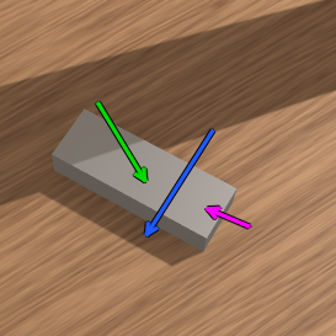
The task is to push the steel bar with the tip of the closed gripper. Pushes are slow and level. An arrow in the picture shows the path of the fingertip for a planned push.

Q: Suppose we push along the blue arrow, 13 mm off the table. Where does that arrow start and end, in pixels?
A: From [212, 131] to [147, 234]

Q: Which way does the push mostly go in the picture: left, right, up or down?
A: down

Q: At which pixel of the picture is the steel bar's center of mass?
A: [142, 179]

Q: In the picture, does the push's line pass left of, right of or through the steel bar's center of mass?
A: Right of it

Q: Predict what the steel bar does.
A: It slides, and turns clockwise by about 50° (seen from above).
